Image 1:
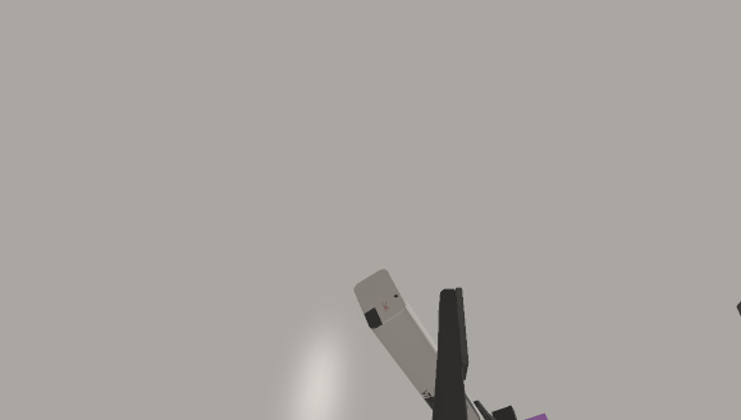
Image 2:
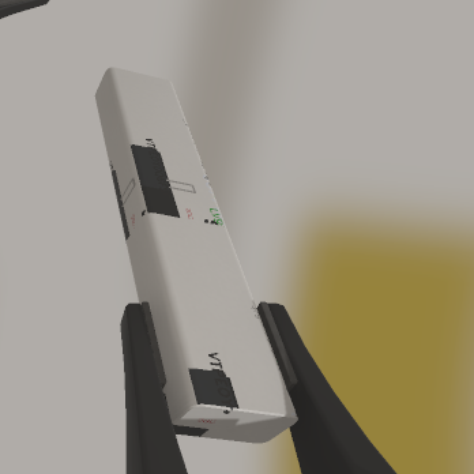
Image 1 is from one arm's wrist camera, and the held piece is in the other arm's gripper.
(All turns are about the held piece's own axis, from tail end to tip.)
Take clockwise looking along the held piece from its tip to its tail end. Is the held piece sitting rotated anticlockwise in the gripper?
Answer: yes
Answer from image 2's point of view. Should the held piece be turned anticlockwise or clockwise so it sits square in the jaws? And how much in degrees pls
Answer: anticlockwise, 14°
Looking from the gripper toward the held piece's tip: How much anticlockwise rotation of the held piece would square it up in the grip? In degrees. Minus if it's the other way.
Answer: 14
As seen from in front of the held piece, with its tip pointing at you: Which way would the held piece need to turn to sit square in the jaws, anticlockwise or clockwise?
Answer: clockwise
